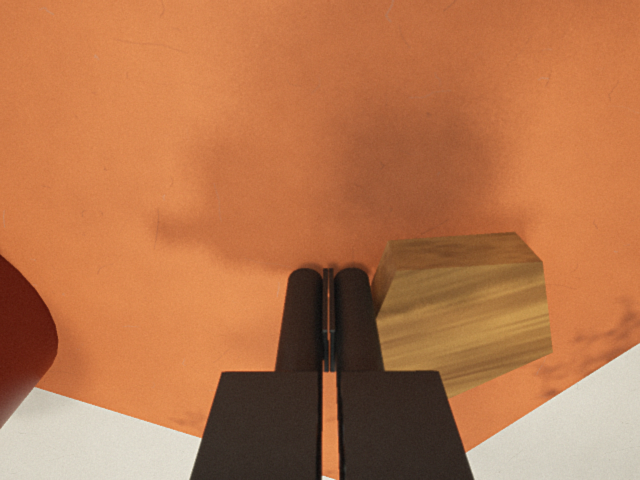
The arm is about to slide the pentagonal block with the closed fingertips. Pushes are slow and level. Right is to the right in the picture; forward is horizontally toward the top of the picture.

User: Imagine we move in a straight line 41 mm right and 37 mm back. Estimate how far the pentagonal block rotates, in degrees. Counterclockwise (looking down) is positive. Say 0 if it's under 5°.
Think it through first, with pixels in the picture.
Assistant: The push goes from [328, 287] to [425, 356].
In the picture, it goes mostly right.
The center of mass is at [449, 317].
The push's line passes below the center of mass.
Pushing right, below the center of mass, turns it counterclockwise.
Answer: 43

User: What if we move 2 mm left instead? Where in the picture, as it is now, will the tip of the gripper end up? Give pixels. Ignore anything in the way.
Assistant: [322, 287]
